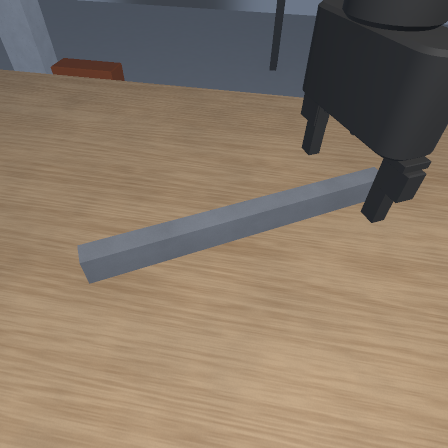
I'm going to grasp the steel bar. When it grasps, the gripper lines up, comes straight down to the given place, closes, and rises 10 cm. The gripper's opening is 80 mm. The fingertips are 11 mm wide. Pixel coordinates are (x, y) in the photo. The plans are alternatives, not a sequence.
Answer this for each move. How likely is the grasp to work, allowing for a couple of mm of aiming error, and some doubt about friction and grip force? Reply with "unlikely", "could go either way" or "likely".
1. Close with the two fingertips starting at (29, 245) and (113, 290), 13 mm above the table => unlikely
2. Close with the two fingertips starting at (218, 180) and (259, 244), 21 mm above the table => could go either way
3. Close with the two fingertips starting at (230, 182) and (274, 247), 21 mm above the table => likely
